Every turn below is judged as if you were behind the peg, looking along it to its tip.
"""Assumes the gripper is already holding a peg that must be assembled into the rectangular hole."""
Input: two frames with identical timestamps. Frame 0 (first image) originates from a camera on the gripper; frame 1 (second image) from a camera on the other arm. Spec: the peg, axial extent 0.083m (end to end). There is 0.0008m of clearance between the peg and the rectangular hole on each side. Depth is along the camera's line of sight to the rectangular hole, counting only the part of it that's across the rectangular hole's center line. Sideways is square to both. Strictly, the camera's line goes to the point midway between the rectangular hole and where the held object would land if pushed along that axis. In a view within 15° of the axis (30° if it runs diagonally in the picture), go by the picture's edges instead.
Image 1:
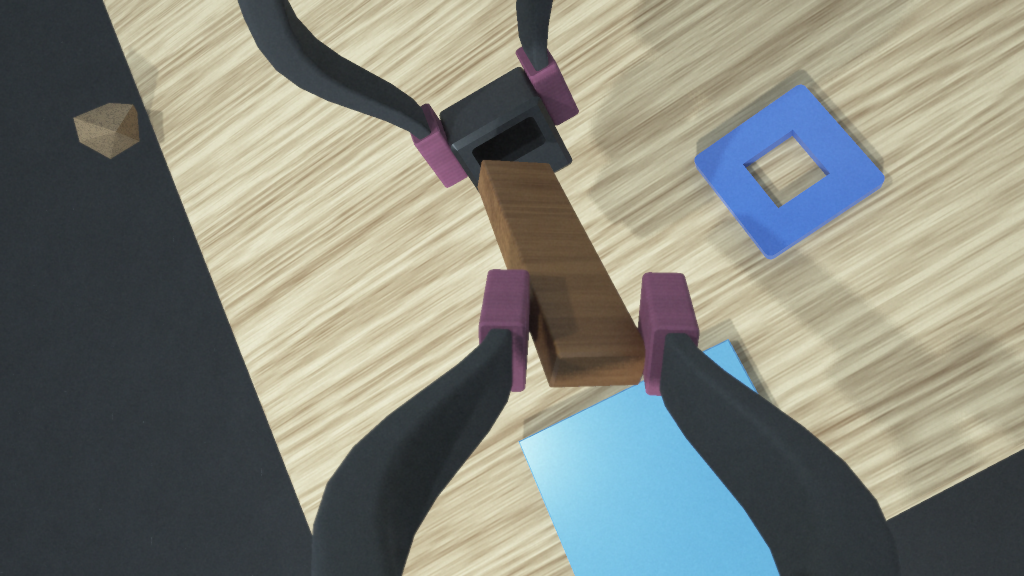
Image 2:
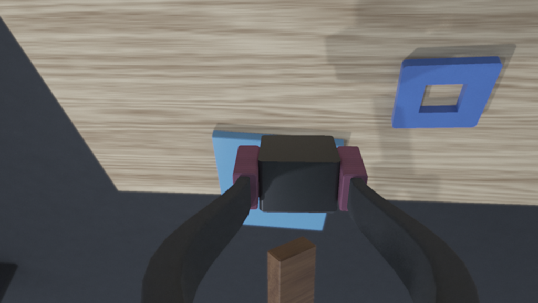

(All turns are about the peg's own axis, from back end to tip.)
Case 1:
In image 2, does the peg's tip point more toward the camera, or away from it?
Toward

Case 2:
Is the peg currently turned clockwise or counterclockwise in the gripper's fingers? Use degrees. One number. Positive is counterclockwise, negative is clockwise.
-11
